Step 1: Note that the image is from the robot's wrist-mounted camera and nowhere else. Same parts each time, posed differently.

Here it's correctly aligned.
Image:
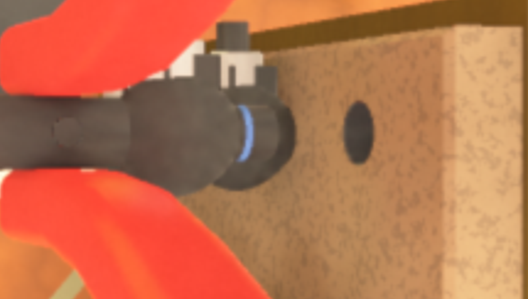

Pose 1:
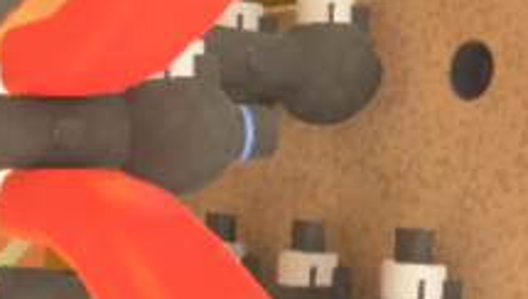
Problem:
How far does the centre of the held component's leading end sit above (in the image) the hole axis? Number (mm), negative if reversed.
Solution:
-10.0
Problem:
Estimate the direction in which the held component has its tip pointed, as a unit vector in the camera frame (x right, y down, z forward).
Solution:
[0.97, 0.00, 0.24]
